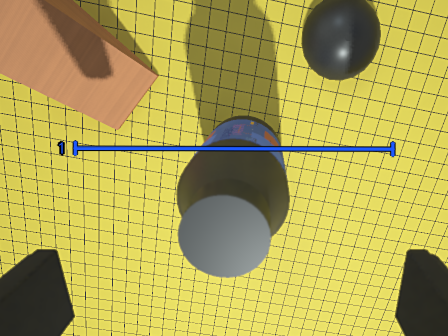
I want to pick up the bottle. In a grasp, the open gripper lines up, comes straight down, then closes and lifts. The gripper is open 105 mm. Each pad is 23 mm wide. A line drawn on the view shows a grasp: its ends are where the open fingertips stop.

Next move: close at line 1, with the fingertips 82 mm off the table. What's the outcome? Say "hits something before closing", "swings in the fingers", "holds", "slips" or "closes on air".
slips
